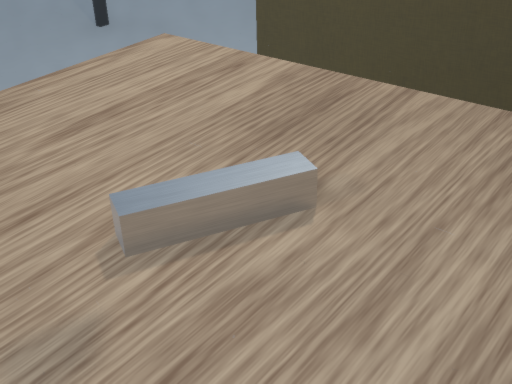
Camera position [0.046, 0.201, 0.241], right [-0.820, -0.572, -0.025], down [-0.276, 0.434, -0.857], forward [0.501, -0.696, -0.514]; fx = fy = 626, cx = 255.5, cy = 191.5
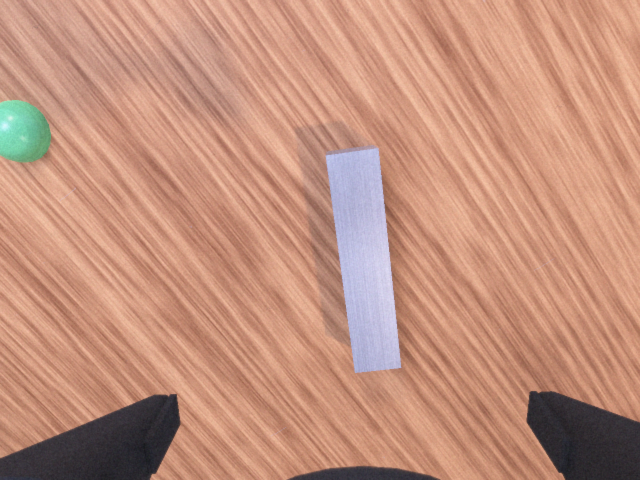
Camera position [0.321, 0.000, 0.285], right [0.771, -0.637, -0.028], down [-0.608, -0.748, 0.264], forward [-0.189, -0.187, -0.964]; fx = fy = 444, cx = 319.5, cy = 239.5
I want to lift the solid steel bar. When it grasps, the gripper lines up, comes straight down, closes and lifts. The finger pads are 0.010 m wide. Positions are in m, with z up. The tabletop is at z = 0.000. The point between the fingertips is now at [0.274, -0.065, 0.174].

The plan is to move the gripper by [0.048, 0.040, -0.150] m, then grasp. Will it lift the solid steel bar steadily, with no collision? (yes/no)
no

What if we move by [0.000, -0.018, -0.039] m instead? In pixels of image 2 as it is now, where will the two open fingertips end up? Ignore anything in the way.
[246, 376] and [510, 374]
